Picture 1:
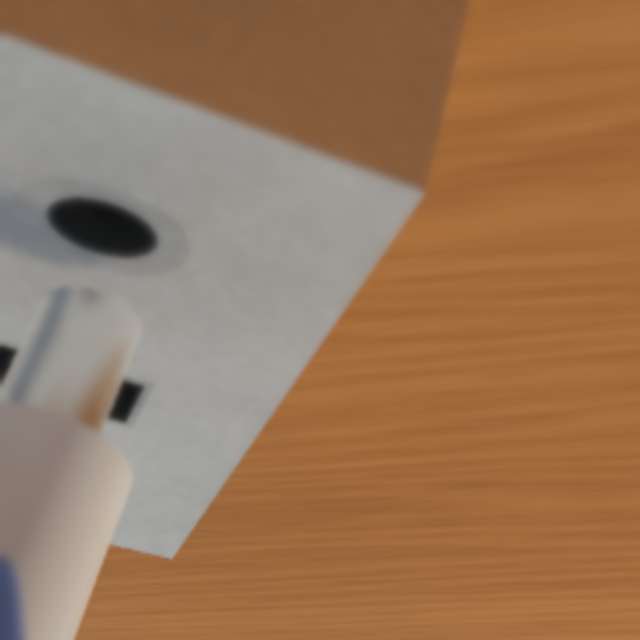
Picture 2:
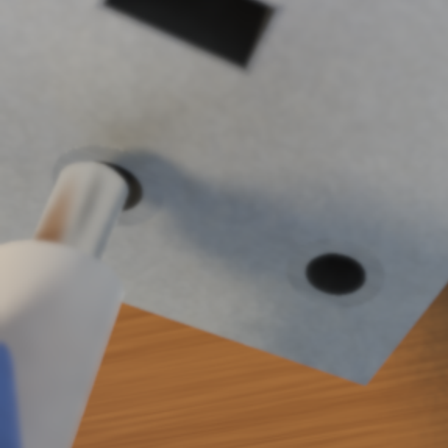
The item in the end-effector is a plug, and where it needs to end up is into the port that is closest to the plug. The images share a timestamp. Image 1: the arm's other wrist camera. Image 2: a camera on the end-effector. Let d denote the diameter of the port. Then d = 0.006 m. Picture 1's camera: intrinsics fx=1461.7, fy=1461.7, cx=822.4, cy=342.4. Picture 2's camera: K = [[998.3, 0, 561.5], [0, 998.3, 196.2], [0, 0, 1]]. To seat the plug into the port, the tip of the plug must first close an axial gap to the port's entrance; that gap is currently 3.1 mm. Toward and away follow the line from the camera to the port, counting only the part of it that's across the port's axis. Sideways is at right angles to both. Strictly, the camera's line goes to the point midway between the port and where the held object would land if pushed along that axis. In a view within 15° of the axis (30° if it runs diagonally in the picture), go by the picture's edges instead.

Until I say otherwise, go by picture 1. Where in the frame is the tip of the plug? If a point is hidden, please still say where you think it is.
[96, 307]
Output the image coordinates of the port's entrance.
[103, 227]
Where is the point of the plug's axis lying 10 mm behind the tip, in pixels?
[37, 444]
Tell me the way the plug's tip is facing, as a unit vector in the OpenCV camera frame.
[0.00, -0.76, 0.65]
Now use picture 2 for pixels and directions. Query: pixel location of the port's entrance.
[108, 186]
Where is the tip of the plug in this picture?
[97, 176]
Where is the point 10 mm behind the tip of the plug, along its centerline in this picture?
[59, 270]
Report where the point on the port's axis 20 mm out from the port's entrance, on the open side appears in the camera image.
[30, 355]
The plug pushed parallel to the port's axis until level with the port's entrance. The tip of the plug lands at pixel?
[108, 154]
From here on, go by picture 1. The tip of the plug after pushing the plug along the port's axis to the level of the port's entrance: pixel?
[111, 263]
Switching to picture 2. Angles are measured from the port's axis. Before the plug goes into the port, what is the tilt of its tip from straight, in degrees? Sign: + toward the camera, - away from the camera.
+8.8°
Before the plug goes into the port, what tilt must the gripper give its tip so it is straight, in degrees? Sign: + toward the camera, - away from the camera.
-8.8°
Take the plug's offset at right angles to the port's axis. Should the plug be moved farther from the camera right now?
Yes
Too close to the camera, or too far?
Too close.
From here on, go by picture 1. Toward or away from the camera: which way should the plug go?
Toward the camera
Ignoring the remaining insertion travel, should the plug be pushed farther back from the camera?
No.
